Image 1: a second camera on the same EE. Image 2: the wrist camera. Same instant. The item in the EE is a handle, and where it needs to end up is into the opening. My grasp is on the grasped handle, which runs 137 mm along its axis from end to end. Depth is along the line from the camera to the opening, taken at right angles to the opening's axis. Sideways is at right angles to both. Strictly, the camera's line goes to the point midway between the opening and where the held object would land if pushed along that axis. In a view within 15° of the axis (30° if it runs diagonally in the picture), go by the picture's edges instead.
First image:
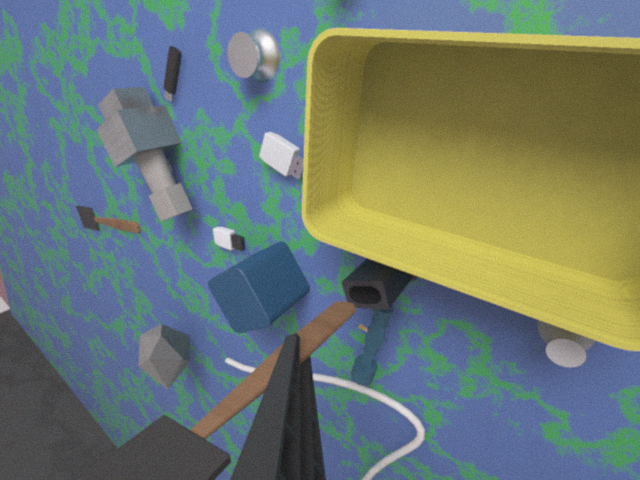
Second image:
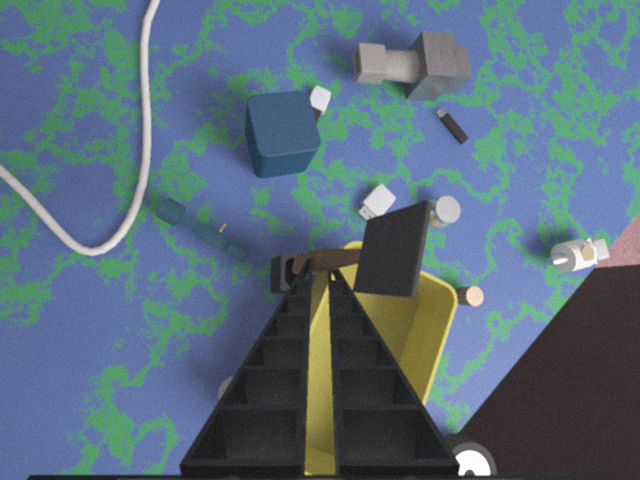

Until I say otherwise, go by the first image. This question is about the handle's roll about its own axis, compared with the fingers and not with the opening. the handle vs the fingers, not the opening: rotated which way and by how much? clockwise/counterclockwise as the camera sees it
clockwise, 14°
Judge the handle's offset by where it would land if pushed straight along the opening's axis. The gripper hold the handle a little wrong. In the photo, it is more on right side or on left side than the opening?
Left side
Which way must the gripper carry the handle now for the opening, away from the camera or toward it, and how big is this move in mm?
Toward the camera, 3.6 mm.
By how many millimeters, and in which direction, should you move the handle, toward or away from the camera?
3.6 mm toward the camera
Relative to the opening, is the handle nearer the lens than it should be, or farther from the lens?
Farther
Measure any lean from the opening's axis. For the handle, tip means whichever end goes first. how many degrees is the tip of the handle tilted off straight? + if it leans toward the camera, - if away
-6°
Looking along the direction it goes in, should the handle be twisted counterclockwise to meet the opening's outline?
Yes.
